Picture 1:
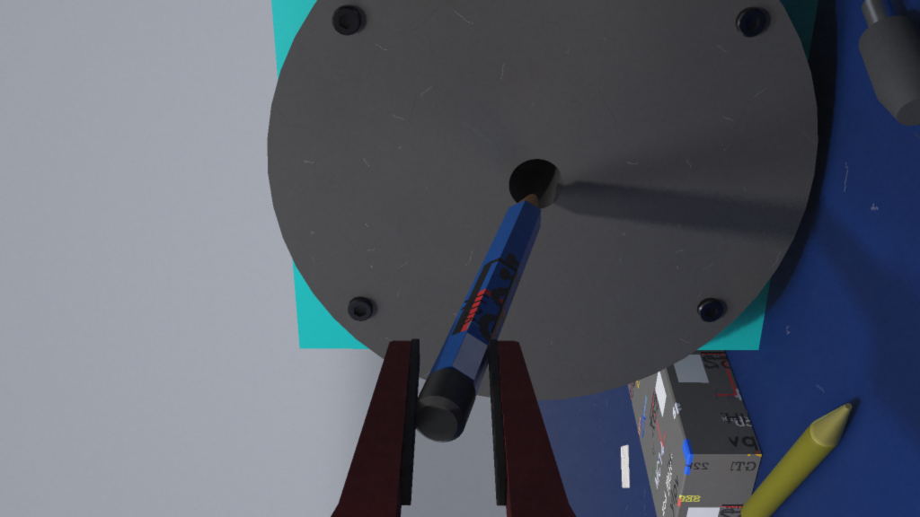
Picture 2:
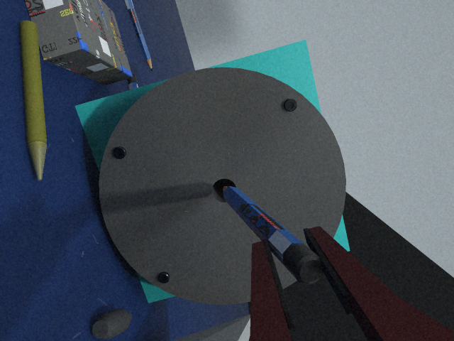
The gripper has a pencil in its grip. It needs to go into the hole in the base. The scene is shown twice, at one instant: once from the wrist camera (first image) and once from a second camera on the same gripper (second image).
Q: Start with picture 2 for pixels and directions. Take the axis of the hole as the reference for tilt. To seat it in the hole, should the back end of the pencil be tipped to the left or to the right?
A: left
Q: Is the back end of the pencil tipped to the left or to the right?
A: right
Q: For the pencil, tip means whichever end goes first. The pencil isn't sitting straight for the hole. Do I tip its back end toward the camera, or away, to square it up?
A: Away
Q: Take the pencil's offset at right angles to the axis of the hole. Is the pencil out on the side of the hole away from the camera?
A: No
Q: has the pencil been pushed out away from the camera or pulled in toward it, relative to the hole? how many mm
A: pulled in toward the camera, 2.2 mm
